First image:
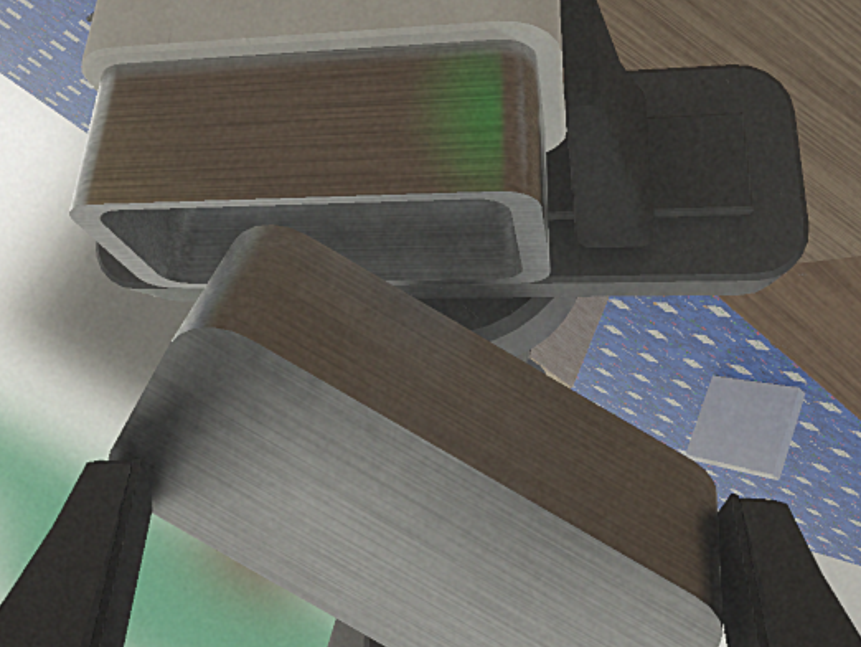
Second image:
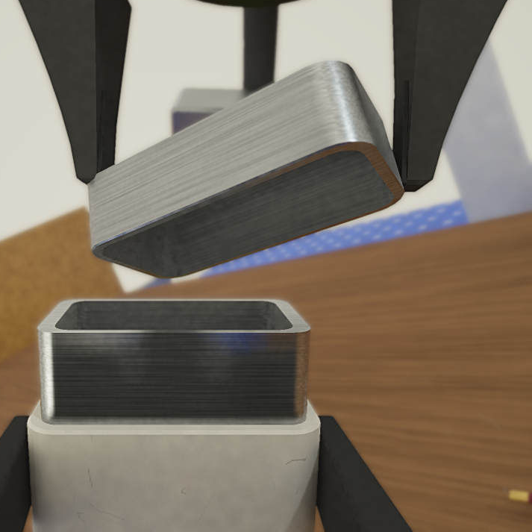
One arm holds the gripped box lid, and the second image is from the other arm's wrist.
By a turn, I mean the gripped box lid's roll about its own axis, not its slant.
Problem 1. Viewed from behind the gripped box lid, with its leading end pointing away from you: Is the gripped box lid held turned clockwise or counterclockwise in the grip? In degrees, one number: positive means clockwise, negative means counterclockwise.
+25
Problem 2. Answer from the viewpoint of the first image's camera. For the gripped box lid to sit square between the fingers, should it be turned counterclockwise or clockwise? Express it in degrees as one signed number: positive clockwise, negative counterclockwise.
-25
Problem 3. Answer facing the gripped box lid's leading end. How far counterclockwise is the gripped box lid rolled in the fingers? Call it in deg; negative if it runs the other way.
+25
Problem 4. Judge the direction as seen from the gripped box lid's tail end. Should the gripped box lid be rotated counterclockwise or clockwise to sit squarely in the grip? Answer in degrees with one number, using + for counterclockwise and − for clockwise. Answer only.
+25
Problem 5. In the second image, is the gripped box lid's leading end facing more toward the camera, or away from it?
toward
